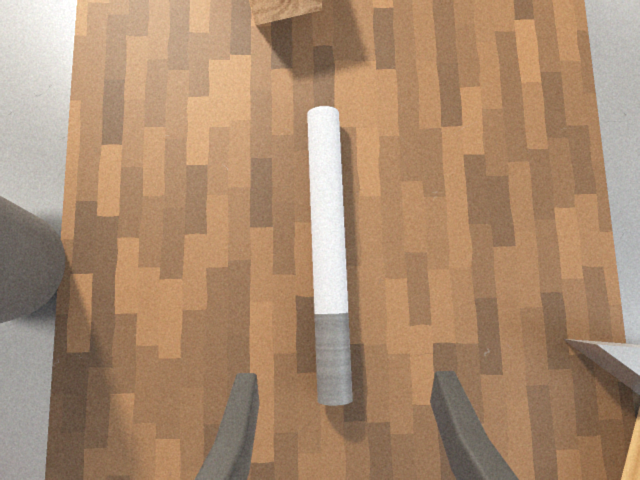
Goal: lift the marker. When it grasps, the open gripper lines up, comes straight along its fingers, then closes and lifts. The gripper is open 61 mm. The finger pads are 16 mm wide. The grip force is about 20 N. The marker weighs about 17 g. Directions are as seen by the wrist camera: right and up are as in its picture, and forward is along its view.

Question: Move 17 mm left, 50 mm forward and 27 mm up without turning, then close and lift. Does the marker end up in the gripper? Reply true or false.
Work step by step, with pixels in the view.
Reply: Open fingertips: [239, 294] and [368, 292]
Their height above the table: 10 mm
Way in: clear.
The fingers overlap it by 13 mm from their tips.
Width at the pads: 15 mm
Once gripped, the pads press on it about 5° from head-on.
Weight: about 17 g
Center of mass: [328, 250]
The pads can hold that.
Answer: true
